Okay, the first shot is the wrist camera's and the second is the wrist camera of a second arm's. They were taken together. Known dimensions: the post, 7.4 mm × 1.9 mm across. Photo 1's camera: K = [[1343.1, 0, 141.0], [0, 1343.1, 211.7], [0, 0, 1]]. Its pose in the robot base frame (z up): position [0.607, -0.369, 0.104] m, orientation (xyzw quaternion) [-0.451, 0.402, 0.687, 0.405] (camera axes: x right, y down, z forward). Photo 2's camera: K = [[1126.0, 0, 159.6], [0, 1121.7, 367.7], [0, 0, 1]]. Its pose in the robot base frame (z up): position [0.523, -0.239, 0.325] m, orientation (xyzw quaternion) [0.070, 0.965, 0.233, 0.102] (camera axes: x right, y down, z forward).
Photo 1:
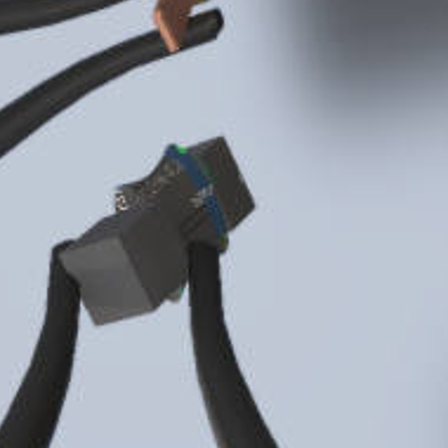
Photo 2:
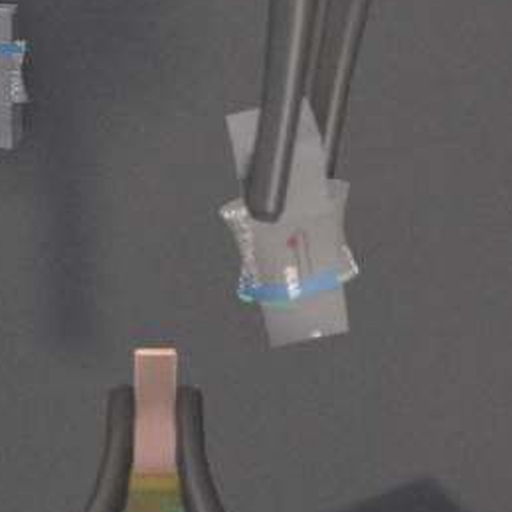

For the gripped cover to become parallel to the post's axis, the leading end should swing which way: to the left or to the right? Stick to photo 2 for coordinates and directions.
left
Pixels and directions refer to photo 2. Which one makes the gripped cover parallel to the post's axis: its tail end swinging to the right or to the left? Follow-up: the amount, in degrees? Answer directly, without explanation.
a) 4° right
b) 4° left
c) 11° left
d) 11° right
d
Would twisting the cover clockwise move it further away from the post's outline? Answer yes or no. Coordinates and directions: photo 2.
No
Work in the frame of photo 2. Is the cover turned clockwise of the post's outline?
No.
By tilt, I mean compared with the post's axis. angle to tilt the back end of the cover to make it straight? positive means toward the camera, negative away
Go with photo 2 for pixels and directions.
-15°
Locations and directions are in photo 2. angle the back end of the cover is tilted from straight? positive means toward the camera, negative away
+15°
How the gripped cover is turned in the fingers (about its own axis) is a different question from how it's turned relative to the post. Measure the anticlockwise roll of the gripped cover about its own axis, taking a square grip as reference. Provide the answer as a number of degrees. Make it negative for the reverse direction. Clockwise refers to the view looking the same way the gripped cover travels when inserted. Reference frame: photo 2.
29
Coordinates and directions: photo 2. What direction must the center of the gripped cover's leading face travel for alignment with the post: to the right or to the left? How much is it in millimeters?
25.3 mm left
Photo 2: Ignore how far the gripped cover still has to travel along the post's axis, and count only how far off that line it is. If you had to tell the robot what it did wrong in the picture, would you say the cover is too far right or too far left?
I'd say it's too far right.
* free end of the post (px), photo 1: (165, 33)
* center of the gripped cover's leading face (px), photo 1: (221, 177)
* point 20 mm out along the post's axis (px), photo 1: (145, 88)
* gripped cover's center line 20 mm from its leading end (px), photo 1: (167, 226)
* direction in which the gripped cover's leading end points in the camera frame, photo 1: [0.46, -0.40, 0.79]
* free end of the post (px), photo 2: (155, 349)
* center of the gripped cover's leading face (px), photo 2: (305, 324)
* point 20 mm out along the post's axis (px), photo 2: (156, 243)
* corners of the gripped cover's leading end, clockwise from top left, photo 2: (261, 317), (340, 300), (349, 332), (269, 349)
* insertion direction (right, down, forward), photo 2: [-0.01, 0.87, 0.49]
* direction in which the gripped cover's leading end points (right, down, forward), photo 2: [0.21, 0.70, 0.68]
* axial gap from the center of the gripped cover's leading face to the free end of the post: 5.7 mm
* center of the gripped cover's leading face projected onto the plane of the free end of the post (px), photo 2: (302, 354)
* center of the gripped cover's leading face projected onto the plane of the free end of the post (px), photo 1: (224, 160)
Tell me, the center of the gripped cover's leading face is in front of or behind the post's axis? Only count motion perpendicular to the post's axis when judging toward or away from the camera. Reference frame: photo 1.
behind
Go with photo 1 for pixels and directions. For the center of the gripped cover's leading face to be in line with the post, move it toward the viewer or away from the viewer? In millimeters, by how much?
20.2 mm toward
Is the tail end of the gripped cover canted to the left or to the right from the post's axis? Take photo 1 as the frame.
left
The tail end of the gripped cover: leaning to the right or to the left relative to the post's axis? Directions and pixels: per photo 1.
left
